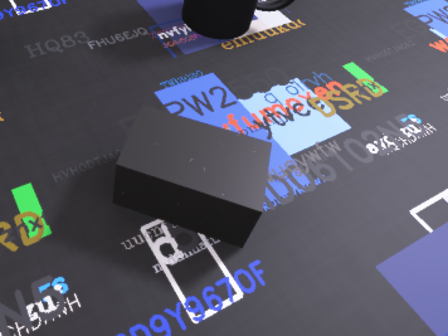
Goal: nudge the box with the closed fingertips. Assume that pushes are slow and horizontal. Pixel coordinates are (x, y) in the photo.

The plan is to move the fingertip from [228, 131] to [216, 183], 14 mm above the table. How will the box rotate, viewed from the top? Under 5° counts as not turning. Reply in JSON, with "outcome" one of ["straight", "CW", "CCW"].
{"outcome": "CW"}
